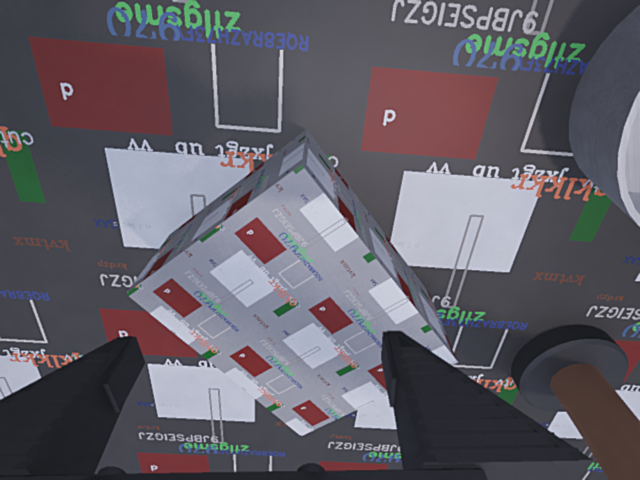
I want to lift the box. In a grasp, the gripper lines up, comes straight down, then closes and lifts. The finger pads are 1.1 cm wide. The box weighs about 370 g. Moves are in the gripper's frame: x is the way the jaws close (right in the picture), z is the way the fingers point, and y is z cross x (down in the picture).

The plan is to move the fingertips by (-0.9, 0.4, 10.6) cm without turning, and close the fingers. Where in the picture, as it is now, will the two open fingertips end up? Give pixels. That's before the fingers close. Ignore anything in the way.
(205, 213) and (336, 210)

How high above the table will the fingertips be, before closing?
5.5 cm

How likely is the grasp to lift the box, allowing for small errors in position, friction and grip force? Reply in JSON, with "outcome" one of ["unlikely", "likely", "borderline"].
{"outcome": "unlikely"}

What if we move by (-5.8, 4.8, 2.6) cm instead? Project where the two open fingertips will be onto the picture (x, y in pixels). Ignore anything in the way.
(61, 389) and (230, 385)

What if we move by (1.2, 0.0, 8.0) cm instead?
(233, 227) and (383, 224)
